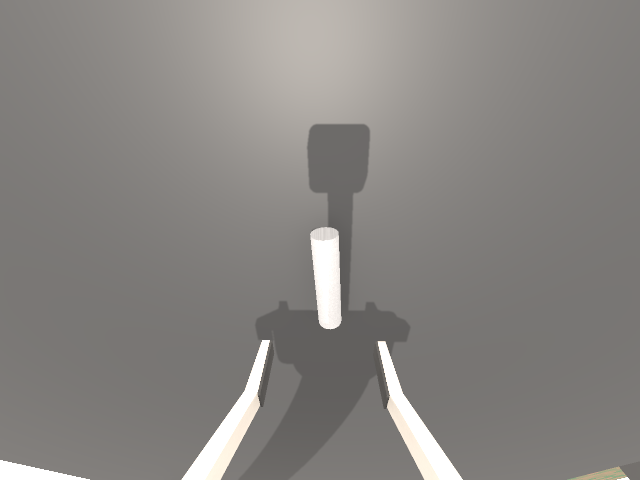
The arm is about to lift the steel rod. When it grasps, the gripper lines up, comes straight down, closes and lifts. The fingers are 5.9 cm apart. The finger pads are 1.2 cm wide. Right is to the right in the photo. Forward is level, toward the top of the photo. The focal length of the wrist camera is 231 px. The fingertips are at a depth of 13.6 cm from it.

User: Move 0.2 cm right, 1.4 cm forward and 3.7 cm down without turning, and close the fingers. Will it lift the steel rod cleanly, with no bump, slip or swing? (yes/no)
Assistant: yes

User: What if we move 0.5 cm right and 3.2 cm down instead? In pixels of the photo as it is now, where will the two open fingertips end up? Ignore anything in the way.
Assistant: (288, 305) and (372, 306)

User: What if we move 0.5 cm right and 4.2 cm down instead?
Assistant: (290, 296) and (370, 297)

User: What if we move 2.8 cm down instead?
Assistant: (281, 310) and (366, 311)

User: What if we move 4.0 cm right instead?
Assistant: (342, 347) and (443, 348)
